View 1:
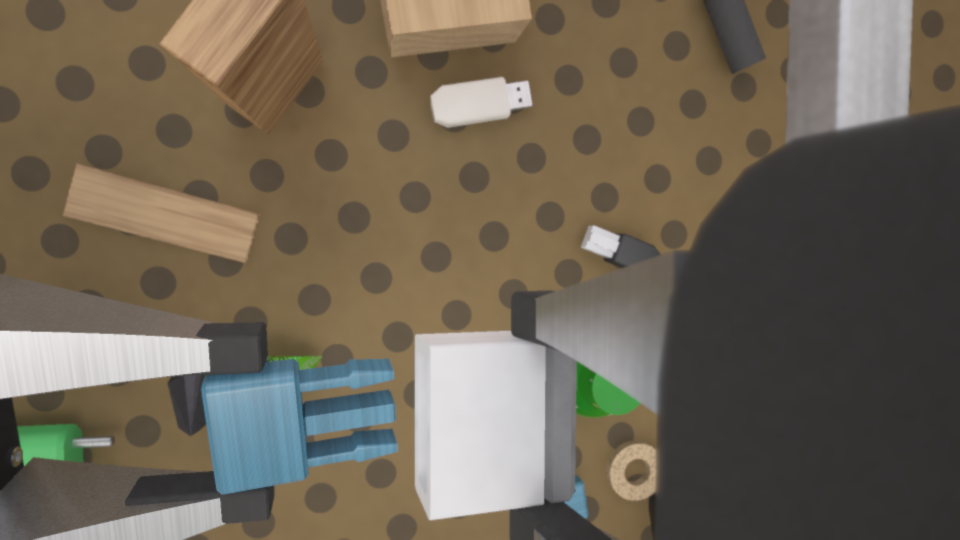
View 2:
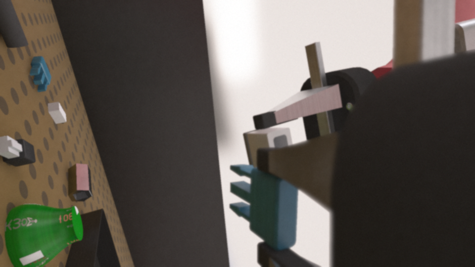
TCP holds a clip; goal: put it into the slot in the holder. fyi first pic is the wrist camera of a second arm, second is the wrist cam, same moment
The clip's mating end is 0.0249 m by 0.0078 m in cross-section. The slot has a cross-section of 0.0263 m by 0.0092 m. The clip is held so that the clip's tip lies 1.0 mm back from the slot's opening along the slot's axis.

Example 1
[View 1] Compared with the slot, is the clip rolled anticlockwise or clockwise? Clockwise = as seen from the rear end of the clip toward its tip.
Clockwise
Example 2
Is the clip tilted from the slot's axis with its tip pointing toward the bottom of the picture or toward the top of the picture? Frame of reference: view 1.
Up
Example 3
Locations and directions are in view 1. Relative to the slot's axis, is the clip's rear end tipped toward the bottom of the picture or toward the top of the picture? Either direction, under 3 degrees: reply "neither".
Down
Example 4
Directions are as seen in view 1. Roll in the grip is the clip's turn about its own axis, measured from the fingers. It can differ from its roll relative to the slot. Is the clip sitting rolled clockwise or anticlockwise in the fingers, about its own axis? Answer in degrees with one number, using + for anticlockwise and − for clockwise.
0
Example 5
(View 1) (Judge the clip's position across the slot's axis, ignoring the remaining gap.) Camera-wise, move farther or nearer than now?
Nearer
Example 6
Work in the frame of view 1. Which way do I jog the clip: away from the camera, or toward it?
toward
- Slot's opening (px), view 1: x=422, y=422
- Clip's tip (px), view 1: x=393, y=405
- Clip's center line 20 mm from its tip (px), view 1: x=310, y=417
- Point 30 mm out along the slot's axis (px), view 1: x=258, y=436
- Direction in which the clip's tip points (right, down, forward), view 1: [0.95, -0.08, 0.29]
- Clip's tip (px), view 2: x=236, y=186
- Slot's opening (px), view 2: x=283, y=158
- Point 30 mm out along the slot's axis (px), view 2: x=322, y=164
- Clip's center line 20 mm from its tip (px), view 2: x=257, y=197
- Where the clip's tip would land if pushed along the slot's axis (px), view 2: x=235, y=185
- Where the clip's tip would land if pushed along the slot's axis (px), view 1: x=397, y=404
